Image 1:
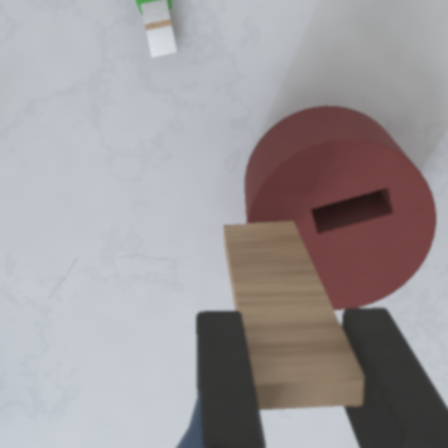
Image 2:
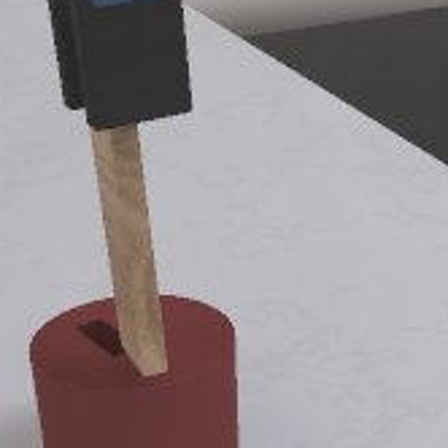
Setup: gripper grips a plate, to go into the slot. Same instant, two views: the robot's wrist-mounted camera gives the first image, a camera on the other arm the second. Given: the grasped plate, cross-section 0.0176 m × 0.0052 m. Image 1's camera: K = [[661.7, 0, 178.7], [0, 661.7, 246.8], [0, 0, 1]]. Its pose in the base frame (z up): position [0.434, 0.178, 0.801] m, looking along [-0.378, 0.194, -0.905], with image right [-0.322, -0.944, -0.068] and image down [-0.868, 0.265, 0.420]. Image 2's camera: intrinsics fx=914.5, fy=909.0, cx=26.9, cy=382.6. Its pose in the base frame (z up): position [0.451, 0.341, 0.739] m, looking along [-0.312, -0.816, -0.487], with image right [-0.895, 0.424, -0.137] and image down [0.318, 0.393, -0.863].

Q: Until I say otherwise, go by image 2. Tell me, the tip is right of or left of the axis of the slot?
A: Right
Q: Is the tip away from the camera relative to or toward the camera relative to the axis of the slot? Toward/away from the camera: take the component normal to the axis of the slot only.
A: Toward
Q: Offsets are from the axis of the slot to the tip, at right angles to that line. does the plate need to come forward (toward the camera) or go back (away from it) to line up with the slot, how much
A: back, 23.0 mm
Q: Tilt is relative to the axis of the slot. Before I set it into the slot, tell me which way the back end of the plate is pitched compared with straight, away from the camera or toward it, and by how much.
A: Away from the camera by 4°
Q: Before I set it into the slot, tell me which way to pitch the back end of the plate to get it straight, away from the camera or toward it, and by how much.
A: Toward the camera by 4°
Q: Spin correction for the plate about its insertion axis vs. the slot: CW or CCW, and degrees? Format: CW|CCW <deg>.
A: CCW 15
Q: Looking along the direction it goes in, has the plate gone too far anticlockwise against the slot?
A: No
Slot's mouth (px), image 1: (352,211)
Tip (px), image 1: (258,232)
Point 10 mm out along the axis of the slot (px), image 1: (359,226)
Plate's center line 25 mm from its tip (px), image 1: (271,274)
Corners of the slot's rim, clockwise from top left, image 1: (310,209), (387,187), (393,213), (317,234)
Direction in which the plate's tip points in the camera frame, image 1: [0.00, -0.39, 0.92]
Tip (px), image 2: (144,358)
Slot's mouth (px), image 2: (106,336)
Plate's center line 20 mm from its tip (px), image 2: (132,270)
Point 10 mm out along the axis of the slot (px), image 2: (102,298)
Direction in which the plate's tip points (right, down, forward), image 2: [0.18, 0.89, 0.42]
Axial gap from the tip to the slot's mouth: 0.55 cm
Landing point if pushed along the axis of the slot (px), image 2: (146,380)
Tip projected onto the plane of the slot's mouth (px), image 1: (257,223)
